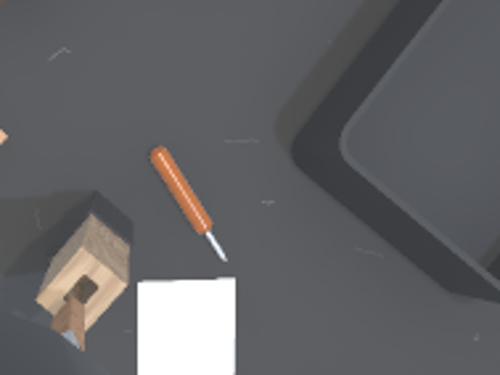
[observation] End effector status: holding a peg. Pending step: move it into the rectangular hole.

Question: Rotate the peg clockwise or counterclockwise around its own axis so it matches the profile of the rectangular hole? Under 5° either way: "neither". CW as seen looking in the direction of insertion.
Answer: neither
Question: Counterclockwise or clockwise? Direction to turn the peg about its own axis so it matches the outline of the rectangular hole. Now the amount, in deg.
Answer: Counterclockwise, 1°
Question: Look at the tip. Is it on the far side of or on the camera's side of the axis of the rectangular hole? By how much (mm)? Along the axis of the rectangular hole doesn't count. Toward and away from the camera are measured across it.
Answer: Far side, 4.4 mm
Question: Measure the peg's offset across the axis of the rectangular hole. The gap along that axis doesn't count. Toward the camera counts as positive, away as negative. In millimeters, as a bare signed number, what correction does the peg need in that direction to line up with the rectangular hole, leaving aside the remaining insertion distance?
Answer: 4.4
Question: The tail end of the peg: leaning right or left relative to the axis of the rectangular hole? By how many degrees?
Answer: Right, 2°
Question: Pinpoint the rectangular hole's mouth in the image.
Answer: (81, 292)
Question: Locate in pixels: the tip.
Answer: (68, 313)
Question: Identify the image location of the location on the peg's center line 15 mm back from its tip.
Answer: (67, 327)
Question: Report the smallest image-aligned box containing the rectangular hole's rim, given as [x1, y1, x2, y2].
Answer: [62, 273, 99, 311]
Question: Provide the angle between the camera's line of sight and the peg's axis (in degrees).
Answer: 16°
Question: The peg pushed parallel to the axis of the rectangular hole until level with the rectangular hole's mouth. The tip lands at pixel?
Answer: (71, 304)
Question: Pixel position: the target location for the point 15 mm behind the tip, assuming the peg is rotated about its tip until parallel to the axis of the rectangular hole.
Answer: (64, 329)
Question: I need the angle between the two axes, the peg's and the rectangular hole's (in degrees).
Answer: 4°
